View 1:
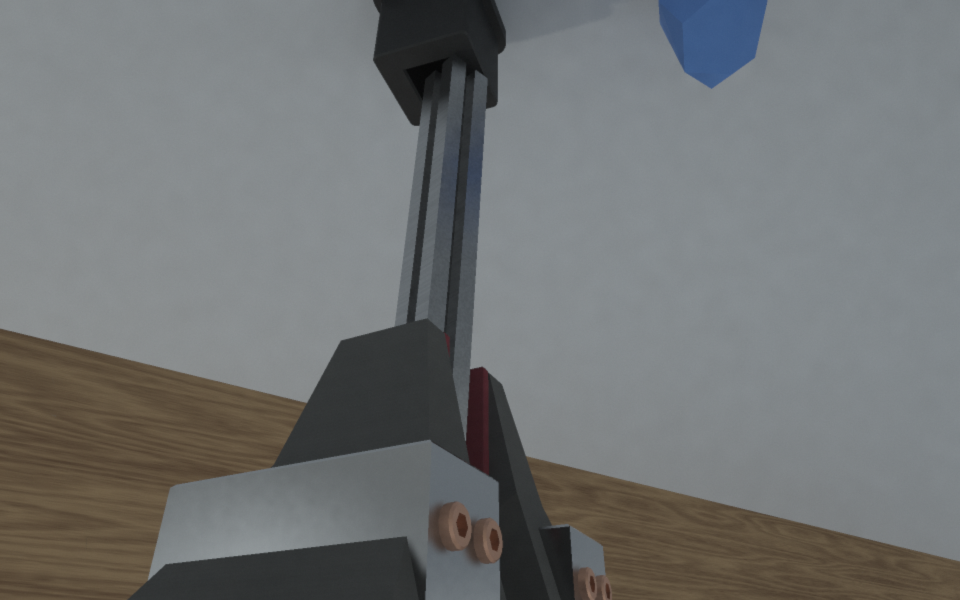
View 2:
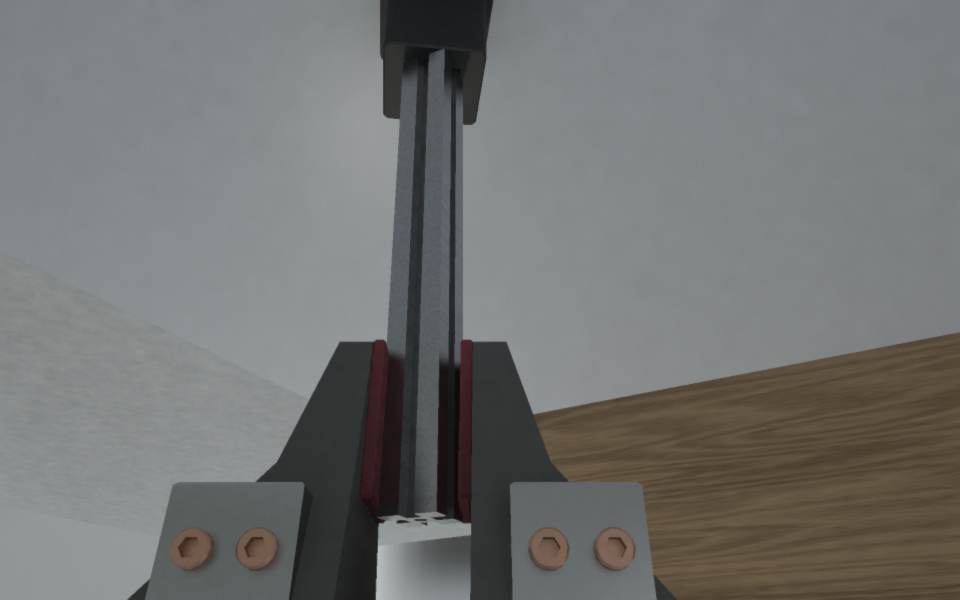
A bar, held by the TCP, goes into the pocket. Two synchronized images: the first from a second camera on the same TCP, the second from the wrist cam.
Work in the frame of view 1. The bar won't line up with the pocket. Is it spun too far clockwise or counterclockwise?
It's spun 29° too far counterclockwise.

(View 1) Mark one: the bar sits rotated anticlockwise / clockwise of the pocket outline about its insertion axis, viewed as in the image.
anticlockwise

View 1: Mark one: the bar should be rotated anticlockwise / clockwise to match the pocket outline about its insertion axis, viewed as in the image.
clockwise

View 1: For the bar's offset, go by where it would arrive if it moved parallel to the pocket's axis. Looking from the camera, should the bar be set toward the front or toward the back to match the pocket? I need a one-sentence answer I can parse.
It should be set toward the back.

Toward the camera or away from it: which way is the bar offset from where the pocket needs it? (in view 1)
Toward

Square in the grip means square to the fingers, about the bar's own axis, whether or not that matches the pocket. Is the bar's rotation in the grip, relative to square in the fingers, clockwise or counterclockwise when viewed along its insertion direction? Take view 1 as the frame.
Counterclockwise

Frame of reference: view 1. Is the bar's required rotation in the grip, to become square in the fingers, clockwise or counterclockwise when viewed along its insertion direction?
Clockwise

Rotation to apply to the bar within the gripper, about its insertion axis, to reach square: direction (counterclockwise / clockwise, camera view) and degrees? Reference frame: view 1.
clockwise, 22°

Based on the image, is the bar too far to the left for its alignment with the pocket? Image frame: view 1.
No

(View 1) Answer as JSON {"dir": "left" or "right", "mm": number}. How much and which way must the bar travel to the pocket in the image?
{"dir": "left", "mm": 4}

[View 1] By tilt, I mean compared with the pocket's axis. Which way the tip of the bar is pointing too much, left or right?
It points too much to the right.

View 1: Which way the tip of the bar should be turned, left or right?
It should be turned to the left.
